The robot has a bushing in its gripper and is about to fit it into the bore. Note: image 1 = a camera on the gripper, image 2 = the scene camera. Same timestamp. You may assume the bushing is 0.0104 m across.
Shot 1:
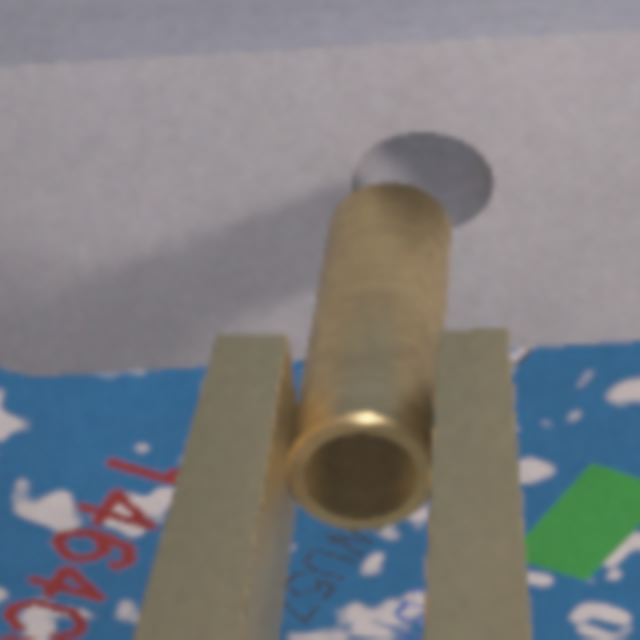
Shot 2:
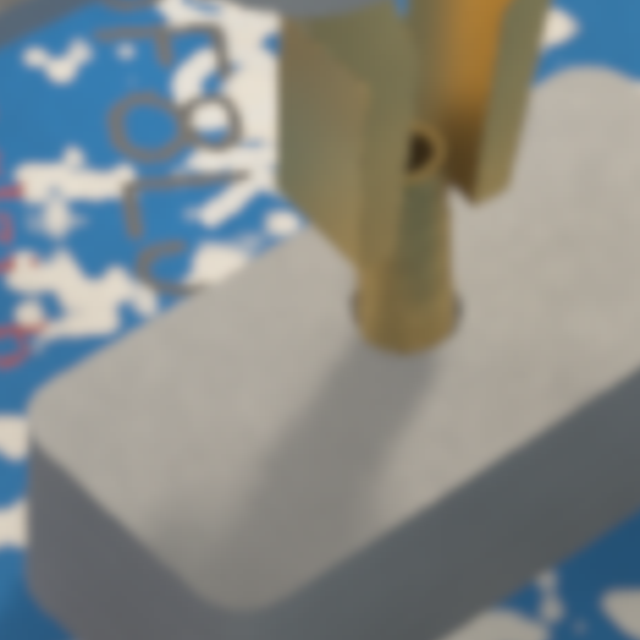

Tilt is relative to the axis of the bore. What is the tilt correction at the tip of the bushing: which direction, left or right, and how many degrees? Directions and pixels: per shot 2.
Left, 6.1°
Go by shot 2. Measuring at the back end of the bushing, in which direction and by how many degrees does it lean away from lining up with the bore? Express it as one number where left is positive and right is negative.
+6.1°
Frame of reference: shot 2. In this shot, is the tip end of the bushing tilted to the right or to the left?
It's tilted to the right.
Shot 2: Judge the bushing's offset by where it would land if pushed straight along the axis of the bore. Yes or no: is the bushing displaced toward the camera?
Yes
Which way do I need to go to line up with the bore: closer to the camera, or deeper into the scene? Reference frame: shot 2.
Deeper into the scene.
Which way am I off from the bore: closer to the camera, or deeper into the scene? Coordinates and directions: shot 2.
Closer to the camera.
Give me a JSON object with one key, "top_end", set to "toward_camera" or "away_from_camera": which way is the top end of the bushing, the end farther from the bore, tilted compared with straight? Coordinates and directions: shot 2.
{"top_end": "away_from_camera"}
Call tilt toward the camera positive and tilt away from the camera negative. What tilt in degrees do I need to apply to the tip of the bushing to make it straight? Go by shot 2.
-6.4°
